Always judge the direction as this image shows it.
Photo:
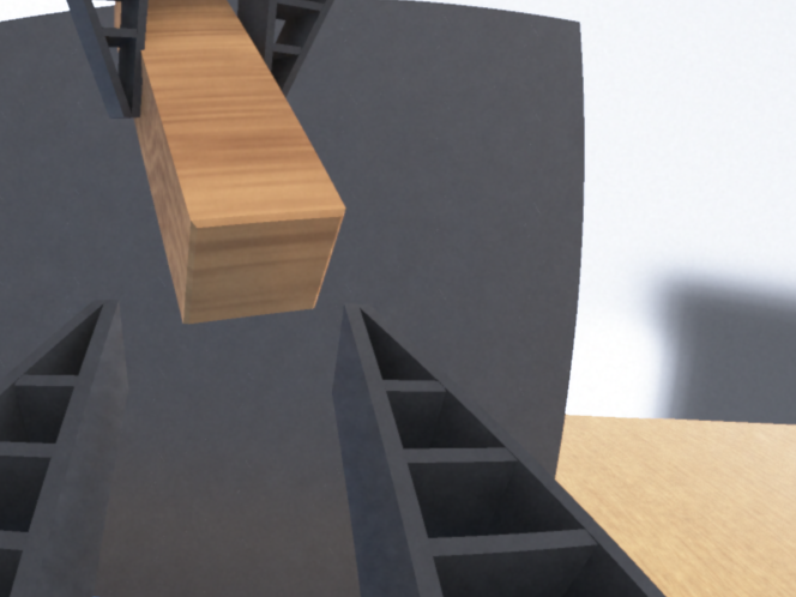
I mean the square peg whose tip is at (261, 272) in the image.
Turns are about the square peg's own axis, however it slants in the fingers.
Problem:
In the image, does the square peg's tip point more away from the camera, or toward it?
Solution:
Toward
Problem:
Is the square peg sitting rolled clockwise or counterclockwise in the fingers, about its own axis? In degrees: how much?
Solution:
Counterclockwise, 9 degrees
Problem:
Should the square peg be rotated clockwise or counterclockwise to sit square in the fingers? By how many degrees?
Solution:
Clockwise, 9 degrees
